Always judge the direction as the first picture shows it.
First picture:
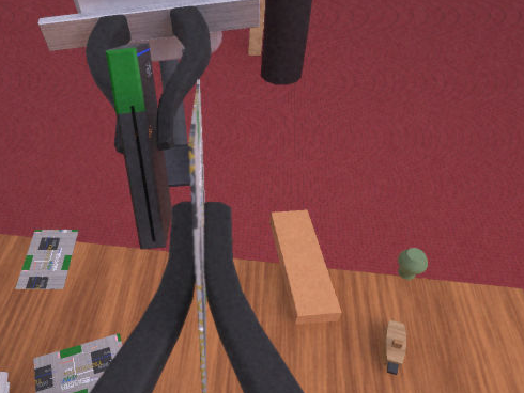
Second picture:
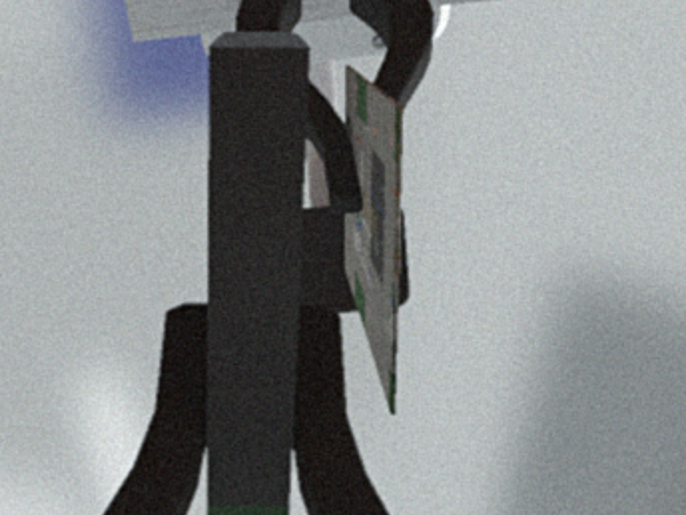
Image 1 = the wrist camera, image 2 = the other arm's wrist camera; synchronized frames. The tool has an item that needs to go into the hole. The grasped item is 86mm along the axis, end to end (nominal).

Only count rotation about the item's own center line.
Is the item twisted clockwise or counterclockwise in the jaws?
counterclockwise
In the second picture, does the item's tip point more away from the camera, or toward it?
toward
